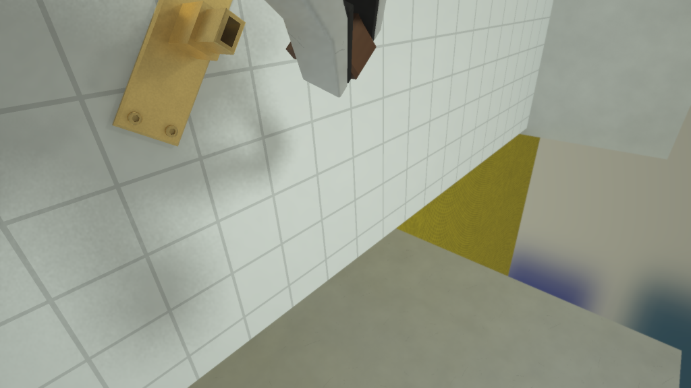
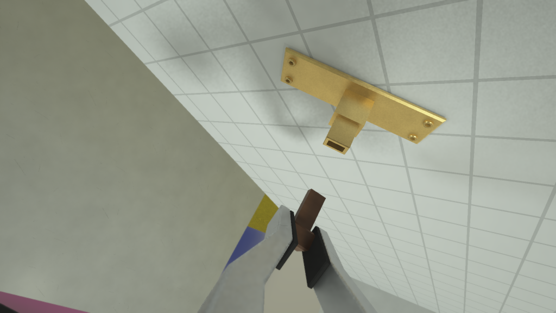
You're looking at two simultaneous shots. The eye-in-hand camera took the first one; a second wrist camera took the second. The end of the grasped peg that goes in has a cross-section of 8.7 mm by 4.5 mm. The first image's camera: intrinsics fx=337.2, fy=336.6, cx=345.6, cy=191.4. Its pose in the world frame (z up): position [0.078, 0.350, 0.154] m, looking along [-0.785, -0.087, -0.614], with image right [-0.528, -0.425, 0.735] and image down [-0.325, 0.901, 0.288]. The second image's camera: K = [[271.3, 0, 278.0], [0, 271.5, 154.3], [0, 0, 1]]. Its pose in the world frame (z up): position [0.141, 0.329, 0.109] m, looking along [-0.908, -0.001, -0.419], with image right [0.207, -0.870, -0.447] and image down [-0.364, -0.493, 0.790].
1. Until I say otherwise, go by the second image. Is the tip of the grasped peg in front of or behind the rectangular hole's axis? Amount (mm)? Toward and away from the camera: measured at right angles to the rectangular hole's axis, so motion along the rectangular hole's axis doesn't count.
Behind, 10.6 mm
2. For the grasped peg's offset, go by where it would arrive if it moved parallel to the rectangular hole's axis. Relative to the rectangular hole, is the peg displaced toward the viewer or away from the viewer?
Away from the viewer
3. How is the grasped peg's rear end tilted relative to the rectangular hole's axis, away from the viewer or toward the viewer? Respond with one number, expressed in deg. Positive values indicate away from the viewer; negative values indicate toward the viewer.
-0.6
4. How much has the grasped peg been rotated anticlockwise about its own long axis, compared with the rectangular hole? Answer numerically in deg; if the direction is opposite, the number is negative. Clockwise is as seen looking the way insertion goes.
-13.2
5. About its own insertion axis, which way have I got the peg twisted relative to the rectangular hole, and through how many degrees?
Clockwise, through 13.2 degrees.
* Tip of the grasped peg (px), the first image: (296, 43)
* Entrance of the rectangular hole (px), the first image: (230, 32)
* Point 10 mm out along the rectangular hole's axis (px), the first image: (246, 31)
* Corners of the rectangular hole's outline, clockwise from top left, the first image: (229, 15), (240, 24), (231, 47), (220, 40)
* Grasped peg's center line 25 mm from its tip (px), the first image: (351, 47)
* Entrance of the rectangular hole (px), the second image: (335, 146)
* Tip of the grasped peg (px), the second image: (316, 194)
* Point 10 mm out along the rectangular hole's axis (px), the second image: (328, 162)
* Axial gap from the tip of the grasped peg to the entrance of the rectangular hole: 23.7 mm
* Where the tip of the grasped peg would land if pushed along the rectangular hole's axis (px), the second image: (333, 156)
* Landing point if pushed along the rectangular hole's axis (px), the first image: (256, 42)
